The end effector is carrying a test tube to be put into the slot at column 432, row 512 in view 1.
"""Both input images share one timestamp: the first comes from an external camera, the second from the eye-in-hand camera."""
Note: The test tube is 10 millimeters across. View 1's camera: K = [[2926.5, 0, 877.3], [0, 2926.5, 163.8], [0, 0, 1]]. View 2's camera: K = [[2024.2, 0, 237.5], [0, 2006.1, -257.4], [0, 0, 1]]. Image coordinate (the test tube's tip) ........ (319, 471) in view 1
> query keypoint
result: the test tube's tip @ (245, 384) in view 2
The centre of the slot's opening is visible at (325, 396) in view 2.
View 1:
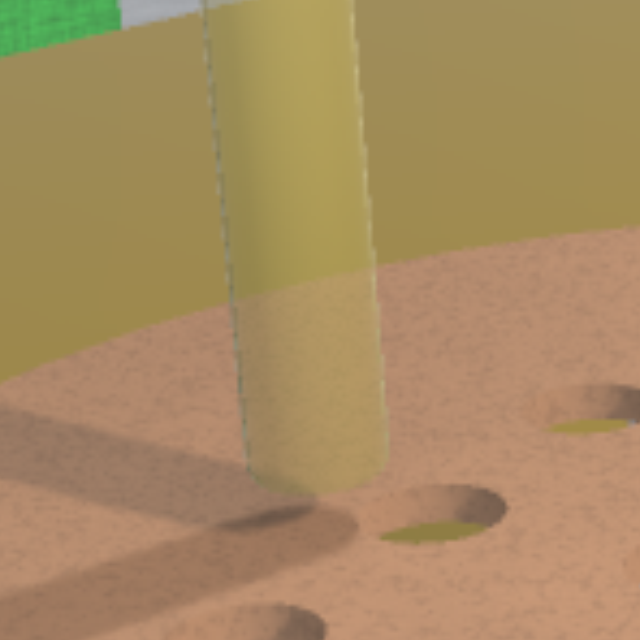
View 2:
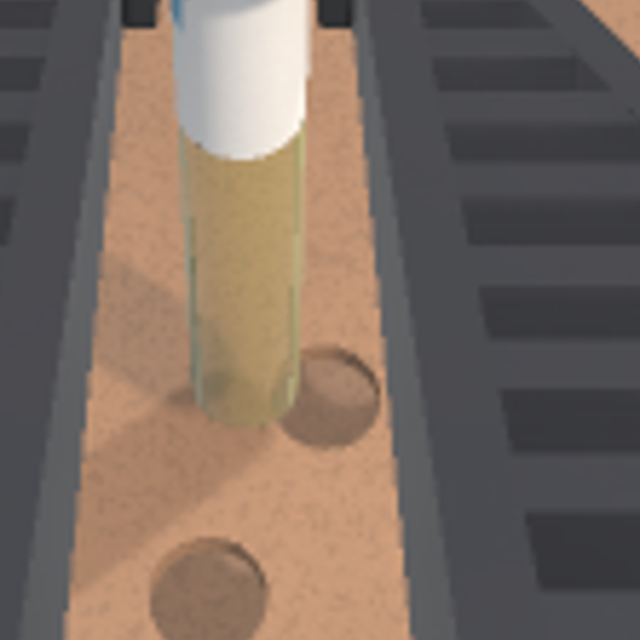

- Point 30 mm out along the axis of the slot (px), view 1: (402, 106)

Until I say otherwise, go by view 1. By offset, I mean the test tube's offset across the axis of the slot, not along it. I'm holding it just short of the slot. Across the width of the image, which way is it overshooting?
To the left.

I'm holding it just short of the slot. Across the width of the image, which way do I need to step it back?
To the right.

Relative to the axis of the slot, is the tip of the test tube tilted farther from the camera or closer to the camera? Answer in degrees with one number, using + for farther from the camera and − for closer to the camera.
-1
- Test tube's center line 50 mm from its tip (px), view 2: (240, 70)
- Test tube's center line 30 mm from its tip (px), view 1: (281, 56)
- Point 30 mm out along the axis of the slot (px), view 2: (335, 235)
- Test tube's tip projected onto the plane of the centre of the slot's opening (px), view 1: (323, 522)
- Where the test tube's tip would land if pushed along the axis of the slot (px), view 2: (245, 402)
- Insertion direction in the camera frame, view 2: [0.00, 0.69, 0.72]

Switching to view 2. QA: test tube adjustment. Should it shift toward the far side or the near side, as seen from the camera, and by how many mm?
Far side, 1.0 mm

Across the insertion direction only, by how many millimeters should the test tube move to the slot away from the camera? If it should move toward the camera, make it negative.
+1.0 mm
